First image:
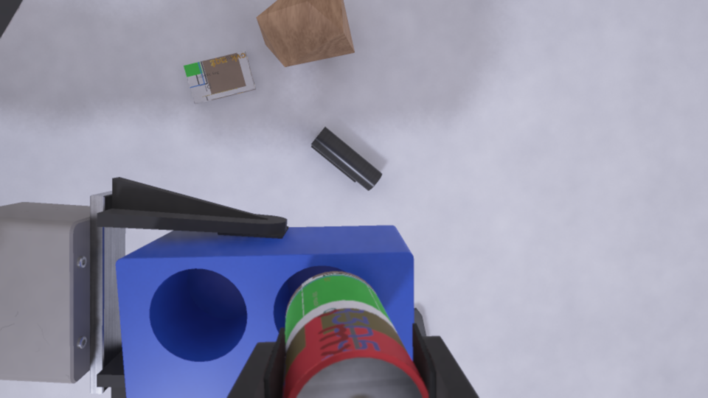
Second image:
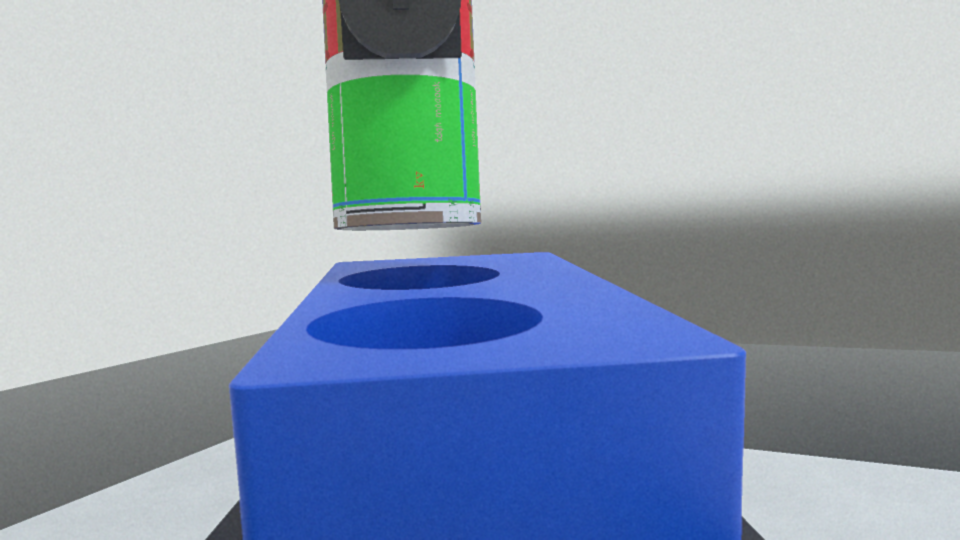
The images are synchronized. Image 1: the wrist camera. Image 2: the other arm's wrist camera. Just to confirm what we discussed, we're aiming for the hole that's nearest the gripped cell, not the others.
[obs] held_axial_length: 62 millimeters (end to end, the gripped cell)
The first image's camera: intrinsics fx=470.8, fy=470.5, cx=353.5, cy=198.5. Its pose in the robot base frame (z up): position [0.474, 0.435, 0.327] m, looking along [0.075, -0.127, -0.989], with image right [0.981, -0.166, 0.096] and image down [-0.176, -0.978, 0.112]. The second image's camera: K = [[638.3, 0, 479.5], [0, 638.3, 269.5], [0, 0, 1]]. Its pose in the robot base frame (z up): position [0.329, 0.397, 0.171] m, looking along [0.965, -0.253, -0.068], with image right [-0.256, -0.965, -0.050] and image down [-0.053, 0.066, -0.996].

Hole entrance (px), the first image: (321, 312)
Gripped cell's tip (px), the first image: (334, 317)
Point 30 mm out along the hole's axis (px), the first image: (317, 348)
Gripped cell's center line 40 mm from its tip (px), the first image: (347, 375)
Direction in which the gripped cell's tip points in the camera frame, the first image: [-0.13, -0.12, 0.98]
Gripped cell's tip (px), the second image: (408, 227)
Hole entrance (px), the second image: (420, 276)
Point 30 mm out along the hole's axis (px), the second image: (413, 137)
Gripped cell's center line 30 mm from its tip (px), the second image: (402, 93)
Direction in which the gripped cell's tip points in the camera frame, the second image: [0.04, 1.00, 0.04]
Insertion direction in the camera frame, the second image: [0.03, 0.99, 0.14]
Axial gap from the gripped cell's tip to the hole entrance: 10.5 mm
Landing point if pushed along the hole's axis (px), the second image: (410, 273)
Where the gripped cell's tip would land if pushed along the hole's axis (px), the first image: (334, 307)

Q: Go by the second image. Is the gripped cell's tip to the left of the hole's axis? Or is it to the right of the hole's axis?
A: Left

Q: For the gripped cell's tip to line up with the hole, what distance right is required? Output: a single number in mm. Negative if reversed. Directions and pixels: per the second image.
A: 2.1

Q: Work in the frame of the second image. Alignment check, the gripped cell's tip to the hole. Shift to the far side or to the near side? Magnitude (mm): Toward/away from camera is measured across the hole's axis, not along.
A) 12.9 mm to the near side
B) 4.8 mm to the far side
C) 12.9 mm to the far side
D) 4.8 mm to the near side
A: D

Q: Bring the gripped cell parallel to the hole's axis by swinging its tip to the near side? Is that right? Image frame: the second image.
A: No

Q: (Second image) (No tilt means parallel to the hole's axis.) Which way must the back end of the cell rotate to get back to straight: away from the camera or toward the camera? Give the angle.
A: Toward the camera, 6.0°

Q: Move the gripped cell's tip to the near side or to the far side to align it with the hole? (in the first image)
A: Far side
